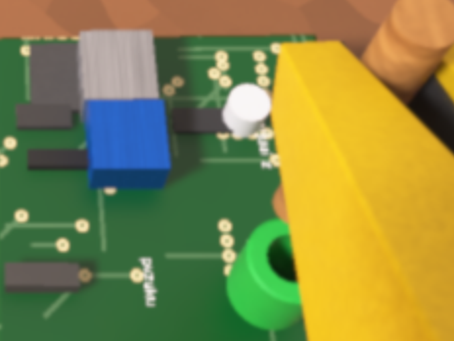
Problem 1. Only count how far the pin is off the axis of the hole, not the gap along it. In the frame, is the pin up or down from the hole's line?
It's up from the line in the frame.
